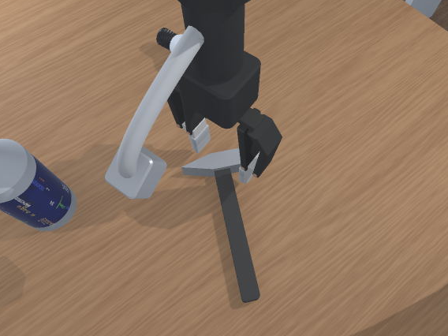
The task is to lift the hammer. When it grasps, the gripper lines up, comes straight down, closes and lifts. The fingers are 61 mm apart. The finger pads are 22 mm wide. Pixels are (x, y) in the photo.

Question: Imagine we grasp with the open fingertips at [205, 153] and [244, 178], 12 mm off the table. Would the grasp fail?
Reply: No
